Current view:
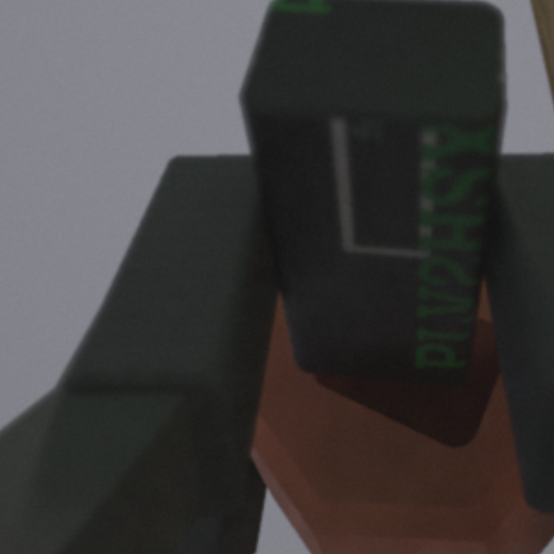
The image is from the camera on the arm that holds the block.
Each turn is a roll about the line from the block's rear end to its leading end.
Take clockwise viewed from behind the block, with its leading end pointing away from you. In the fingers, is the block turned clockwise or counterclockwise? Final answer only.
clockwise
